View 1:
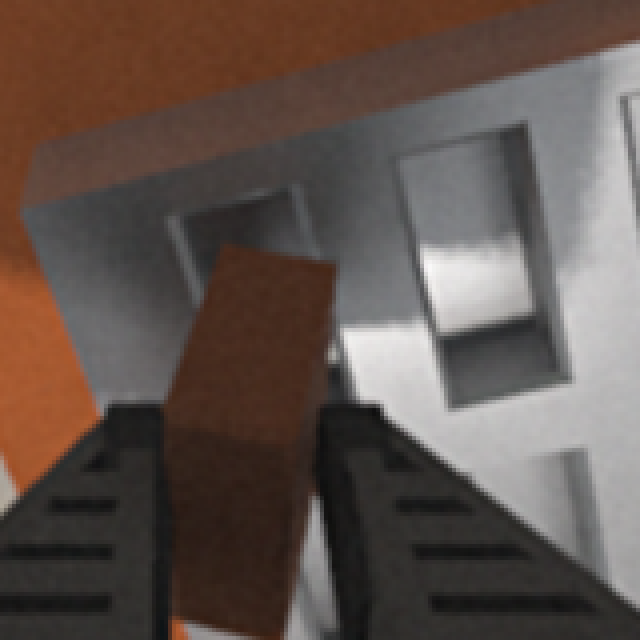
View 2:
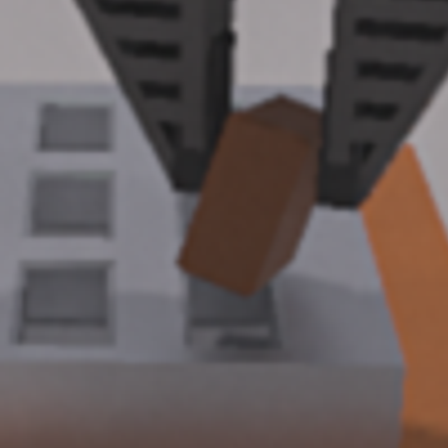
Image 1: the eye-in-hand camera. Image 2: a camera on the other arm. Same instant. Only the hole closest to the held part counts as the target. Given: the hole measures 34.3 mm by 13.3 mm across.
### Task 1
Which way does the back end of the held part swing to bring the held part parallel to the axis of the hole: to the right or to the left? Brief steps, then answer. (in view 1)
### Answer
Leading end at (276, 357)
20 mm back along its center line: (237, 499)
If it were straight, that would be at (296, 478)
The difference has a component of 62.5 px to the left
At about 10.04 px/mm, that's 62.5 / 10.04 = 6.2 mm
Its back end leans asin(6.2 / 20) = 18° that way, so its leading end points to the right
So: Right
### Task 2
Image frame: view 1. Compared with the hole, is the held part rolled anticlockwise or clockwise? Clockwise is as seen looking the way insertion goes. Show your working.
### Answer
Across its leading end, its midline runs from (232, 348) to (321, 365)
Matched to the hole, that would run from (233, 358) to (320, 356)
So it's rolled about 17° clockwise
So: Clockwise
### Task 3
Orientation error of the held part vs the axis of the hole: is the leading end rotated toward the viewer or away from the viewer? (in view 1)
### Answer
Toward
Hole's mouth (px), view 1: (271, 328)
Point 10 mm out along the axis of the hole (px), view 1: (280, 379)
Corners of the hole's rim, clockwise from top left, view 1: (178, 222), (291, 193), (356, 425), (254, 450)
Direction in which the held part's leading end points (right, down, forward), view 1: [0.28, -0.54, 0.79]
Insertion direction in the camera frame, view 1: [0.00, -0.39, 0.92]
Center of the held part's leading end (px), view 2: (234, 267)
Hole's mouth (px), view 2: (233, 302)
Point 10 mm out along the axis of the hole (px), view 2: (235, 241)
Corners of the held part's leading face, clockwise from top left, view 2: (179, 270), (224, 240), (284, 265), (245, 298)
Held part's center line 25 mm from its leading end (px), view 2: (293, 114)
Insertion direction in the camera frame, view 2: [-0.01, 0.91, 0.42]
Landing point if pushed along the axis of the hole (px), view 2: (233, 302)
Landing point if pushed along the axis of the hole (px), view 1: (271, 328)
